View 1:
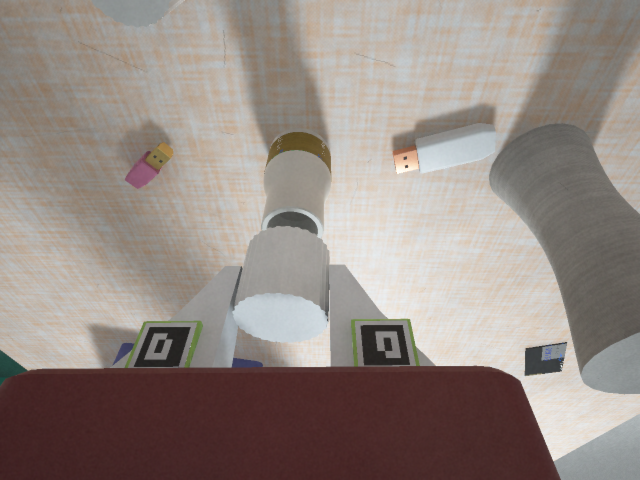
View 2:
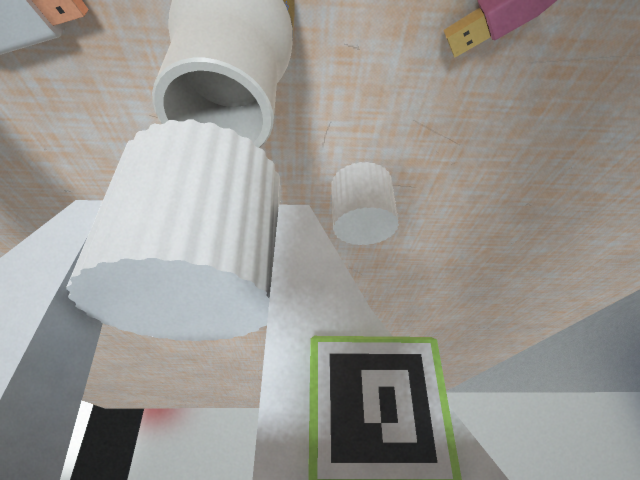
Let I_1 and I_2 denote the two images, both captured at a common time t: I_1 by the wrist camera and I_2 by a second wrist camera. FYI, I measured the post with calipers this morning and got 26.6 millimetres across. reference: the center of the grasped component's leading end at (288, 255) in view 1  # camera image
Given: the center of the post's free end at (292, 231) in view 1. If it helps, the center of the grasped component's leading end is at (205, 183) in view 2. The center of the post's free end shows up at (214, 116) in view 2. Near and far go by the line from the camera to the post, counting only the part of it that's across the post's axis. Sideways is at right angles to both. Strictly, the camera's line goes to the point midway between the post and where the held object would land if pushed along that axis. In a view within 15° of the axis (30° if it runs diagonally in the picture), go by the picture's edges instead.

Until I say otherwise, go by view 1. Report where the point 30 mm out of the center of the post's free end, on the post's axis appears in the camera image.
(286, 288)
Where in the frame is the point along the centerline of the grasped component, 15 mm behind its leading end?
(284, 287)
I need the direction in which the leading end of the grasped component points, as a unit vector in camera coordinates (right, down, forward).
[0.03, -0.73, 0.68]
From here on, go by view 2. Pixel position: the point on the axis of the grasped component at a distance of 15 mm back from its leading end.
(192, 242)
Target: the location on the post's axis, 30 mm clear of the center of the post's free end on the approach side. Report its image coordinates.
(189, 223)
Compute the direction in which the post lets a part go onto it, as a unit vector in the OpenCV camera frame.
[-0.01, -0.84, 0.55]
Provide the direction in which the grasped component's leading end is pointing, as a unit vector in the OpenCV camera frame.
[-0.03, -0.82, 0.57]
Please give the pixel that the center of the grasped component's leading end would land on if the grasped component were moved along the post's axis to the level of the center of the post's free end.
(217, 129)
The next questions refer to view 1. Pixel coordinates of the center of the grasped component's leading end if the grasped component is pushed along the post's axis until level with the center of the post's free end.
(292, 224)
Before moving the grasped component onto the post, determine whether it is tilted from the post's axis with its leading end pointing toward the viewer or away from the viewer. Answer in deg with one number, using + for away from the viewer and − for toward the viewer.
-2
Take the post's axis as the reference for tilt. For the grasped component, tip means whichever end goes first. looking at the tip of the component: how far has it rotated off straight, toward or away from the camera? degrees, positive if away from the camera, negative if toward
-2°
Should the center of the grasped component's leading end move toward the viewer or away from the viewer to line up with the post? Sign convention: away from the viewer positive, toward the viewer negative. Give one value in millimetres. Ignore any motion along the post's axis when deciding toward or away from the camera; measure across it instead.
3.6
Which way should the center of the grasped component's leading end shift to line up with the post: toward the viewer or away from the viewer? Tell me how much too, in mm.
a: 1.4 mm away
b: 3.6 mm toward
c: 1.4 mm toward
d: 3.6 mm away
d
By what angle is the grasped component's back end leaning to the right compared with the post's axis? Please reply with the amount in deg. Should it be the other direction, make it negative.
-1
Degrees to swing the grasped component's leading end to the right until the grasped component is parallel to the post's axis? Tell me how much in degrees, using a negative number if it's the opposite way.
-1
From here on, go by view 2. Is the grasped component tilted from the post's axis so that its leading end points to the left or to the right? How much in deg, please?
0°
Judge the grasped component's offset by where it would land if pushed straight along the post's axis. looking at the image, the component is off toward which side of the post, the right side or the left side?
the right side
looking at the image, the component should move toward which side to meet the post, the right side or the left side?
the left side
